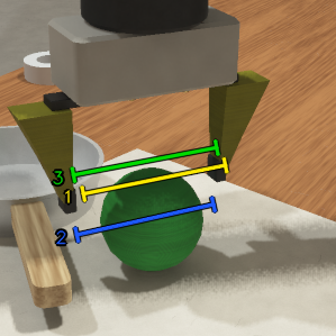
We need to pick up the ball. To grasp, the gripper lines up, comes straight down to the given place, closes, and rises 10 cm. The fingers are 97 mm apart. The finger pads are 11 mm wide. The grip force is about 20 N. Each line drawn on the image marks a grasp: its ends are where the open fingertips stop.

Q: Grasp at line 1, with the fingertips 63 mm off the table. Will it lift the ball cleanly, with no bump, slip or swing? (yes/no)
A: no
